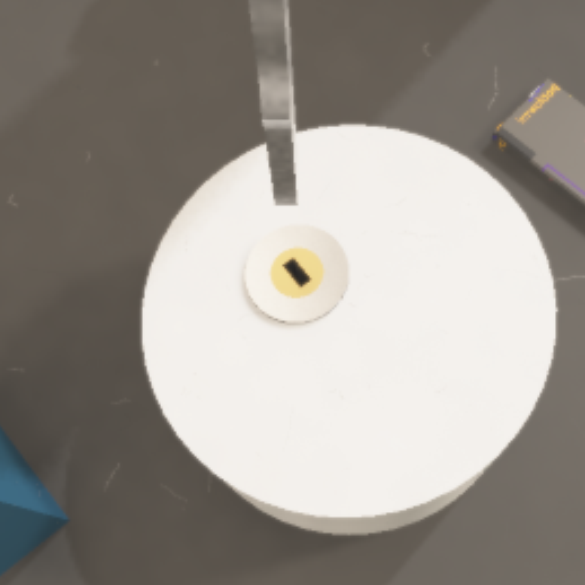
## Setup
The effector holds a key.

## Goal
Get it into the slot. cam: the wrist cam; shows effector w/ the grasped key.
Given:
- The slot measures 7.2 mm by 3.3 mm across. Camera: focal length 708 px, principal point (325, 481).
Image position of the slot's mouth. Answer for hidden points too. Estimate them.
(296, 272)
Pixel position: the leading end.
(286, 197)
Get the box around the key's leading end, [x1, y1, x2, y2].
[274, 190, 297, 205]
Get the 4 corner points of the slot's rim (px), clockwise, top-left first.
(282, 265), (293, 257), (311, 279), (300, 288)
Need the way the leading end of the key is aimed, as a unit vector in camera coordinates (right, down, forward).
[0.00, 0.22, 0.98]
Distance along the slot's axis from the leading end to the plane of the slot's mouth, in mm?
79.7 mm
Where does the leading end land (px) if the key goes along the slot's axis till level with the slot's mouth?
(326, 399)
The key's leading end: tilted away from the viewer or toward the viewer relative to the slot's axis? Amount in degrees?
2° toward
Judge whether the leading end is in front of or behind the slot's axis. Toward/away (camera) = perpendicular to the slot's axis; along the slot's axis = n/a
In front
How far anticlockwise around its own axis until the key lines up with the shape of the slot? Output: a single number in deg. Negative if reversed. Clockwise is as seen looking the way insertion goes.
37
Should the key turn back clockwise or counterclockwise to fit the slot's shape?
counterclockwise
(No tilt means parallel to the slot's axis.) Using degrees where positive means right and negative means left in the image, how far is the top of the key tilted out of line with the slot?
4°
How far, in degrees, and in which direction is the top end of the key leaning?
4° to the right
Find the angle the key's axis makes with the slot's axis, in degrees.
4
